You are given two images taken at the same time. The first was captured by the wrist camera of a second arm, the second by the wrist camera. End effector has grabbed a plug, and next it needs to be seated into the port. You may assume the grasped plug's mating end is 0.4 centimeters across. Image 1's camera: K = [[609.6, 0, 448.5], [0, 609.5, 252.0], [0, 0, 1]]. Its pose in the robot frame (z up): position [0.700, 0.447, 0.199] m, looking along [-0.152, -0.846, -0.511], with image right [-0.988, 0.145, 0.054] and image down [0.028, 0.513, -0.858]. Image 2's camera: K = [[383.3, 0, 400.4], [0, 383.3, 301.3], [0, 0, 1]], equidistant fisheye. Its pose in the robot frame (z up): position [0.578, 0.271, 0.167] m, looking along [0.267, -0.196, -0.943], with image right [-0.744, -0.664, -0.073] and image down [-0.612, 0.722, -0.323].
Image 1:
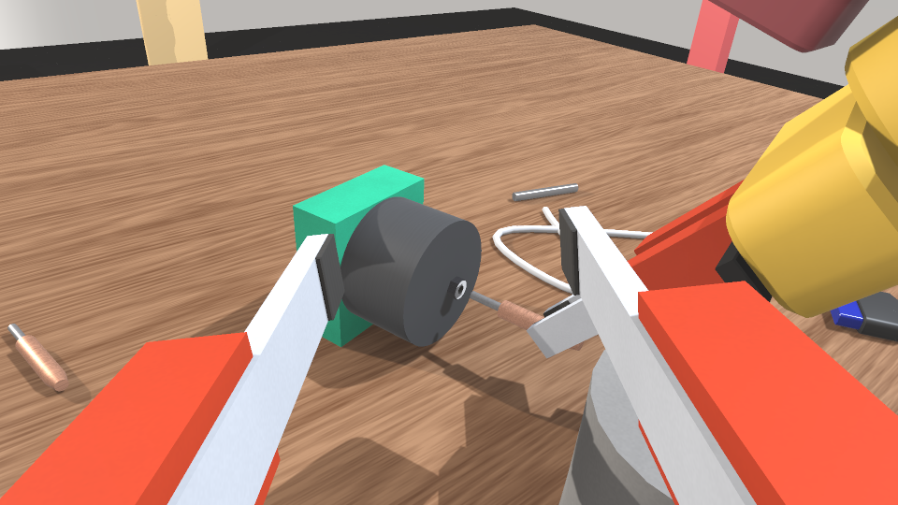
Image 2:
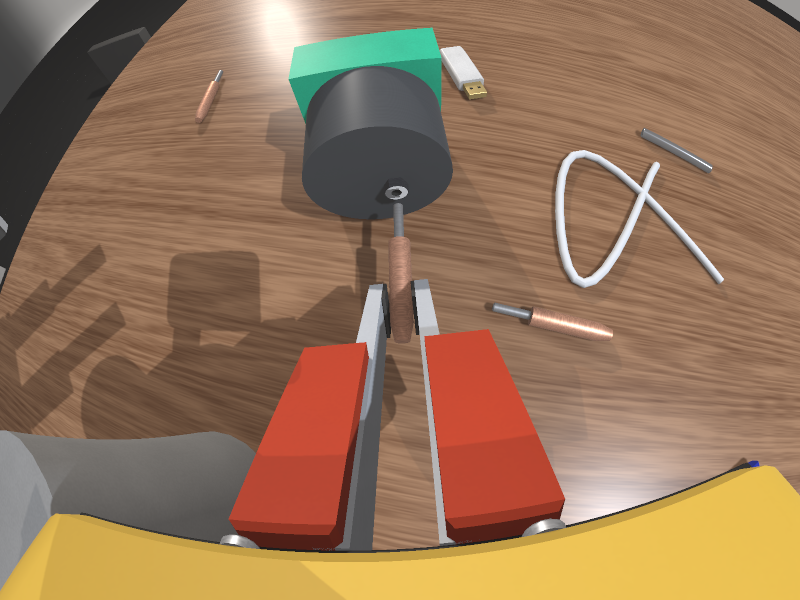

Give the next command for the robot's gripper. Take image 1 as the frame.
Tilt the plug's tail end 3 degrees away from the camera, pivoting on its tip. Then push it straight in.
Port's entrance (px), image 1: x=460, y=289
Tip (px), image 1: x=471, y=294
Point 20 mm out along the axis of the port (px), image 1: x=496, y=305
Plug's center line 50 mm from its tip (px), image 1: x=563, y=336
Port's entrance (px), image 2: x=396, y=192
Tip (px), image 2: x=398, y=204
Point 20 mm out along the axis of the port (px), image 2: x=400, y=232
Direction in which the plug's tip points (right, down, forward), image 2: [-0.03, -0.94, 0.35]
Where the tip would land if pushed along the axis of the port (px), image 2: x=396, y=192
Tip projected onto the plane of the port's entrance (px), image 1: x=460, y=289
